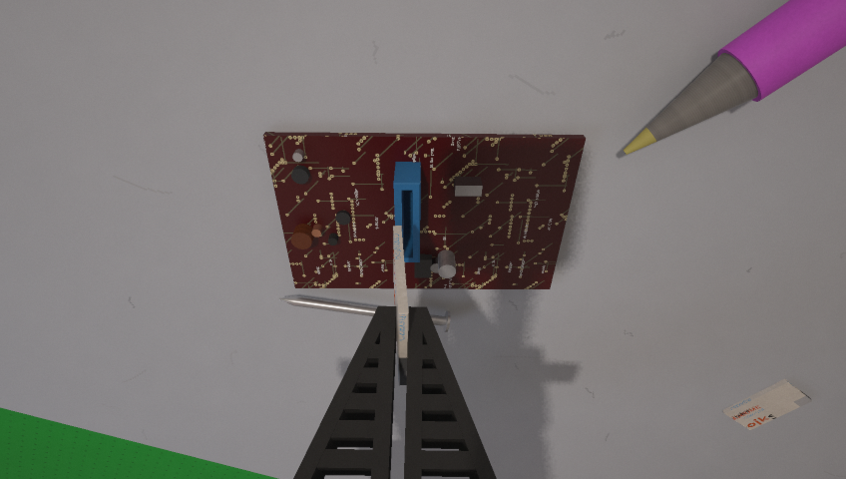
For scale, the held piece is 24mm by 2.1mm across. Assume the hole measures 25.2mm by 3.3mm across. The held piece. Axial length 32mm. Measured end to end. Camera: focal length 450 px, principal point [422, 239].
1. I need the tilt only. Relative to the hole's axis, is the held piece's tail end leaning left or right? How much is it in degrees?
right, 5°
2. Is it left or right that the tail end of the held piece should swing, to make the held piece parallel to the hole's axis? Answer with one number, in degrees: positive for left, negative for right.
5
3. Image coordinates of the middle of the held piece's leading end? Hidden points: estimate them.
[397, 261]
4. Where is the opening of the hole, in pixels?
[407, 225]
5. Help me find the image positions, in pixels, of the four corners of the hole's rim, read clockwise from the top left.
[401, 190], [412, 190], [412, 257], [402, 257]
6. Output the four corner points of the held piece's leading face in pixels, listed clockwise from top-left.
[393, 225], [401, 225], [401, 292], [393, 293]
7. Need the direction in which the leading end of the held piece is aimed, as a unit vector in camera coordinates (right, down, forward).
[-0.09, -0.59, 0.80]
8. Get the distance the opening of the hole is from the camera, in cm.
13.9 cm
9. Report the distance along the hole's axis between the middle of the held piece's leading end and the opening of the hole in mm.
17.2 mm
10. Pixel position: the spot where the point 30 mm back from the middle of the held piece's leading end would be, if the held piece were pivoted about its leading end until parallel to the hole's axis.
[391, 345]
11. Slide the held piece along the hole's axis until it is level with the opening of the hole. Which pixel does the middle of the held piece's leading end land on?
[399, 225]
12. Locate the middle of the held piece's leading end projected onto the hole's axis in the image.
[406, 260]
